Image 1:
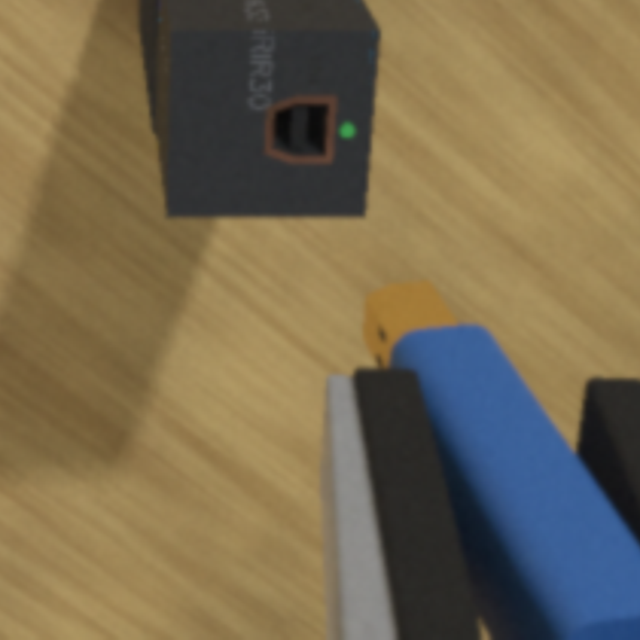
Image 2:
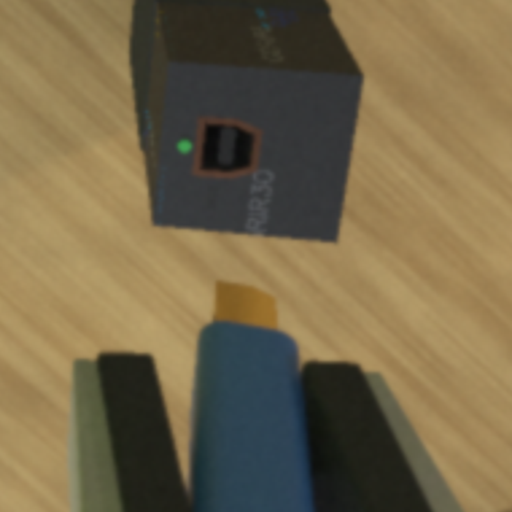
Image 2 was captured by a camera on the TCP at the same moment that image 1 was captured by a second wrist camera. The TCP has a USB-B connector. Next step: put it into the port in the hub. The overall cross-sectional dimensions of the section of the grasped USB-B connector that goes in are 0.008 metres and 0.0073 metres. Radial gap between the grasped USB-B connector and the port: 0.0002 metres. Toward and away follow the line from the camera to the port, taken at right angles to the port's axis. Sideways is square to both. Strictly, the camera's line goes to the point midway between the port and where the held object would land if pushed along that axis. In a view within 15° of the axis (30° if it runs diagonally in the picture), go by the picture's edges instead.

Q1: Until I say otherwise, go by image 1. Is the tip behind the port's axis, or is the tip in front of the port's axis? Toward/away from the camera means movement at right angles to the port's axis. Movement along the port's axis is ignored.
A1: Behind
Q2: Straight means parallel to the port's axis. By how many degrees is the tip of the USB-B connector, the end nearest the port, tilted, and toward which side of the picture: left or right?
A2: 7° to the left
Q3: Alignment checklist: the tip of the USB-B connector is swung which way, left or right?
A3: left
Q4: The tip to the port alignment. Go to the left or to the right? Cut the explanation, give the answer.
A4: Left
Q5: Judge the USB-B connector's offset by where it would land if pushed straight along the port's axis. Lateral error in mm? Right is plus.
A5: 3.1 mm
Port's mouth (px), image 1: (300, 130)
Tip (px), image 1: (394, 312)
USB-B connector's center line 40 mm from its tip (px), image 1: (569, 605)
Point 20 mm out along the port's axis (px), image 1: (326, 205)
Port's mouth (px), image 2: (227, 148)
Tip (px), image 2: (242, 310)
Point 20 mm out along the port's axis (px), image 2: (245, 217)
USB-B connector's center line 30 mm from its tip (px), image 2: (246, 490)
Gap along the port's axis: 42.2 mm
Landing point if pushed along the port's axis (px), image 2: (205, 146)
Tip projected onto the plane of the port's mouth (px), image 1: (323, 130)
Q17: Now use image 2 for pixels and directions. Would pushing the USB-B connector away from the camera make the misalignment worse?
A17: No
